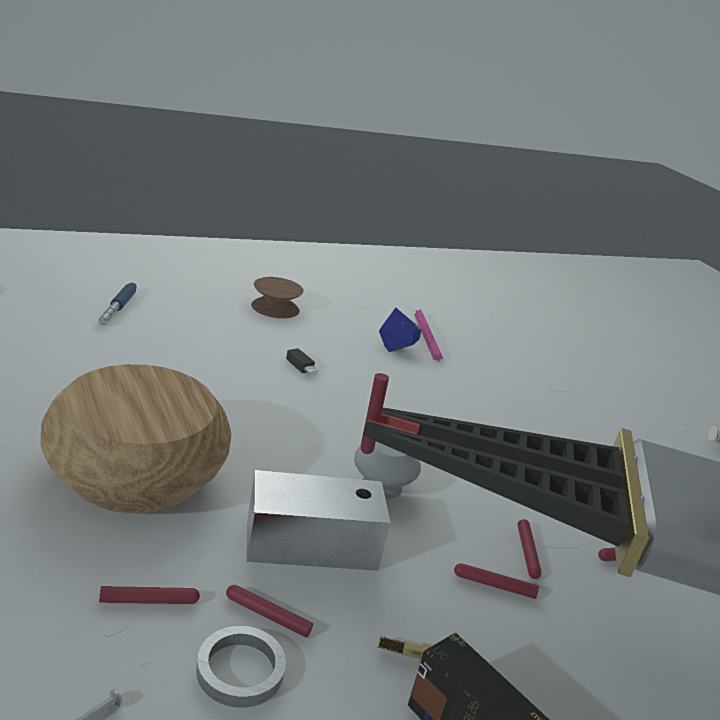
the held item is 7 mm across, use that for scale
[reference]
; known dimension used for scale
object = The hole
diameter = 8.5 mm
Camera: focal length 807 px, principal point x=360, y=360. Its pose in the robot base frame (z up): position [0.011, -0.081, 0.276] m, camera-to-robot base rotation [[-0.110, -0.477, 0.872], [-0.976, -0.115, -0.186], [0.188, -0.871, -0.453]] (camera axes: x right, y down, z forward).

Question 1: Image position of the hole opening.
x=363, y=493
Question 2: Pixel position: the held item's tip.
x=366, y=452
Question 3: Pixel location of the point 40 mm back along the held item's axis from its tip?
x=380, y=382
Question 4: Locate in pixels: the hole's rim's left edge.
x=355, y=491
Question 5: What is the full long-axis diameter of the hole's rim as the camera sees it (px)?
17 px
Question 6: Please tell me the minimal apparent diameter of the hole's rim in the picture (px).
10 px
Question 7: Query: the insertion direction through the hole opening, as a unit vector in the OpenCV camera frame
[-0.19, 0.87, 0.45]
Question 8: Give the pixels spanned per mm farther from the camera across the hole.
1.2
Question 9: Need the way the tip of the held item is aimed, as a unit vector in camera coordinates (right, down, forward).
[-0.17, 0.88, 0.44]
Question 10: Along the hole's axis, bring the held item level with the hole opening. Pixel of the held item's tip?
x=357, y=491
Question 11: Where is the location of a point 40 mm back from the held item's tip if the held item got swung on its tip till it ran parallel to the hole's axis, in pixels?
x=382, y=383
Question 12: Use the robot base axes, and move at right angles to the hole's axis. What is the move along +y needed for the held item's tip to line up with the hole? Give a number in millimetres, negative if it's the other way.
-3
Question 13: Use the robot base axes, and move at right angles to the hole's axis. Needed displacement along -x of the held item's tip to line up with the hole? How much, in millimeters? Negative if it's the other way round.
1
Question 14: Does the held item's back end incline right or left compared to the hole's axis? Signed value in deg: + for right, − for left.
-1.3
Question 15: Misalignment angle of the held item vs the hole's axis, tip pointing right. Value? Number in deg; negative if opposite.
1.3
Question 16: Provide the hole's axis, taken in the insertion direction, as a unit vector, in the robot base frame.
[0.00, 0.00, -1.00]
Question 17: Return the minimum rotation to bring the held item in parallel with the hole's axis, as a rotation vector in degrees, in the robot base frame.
[1, -1, 0]
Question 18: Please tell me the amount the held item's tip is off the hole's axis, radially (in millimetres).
3 mm
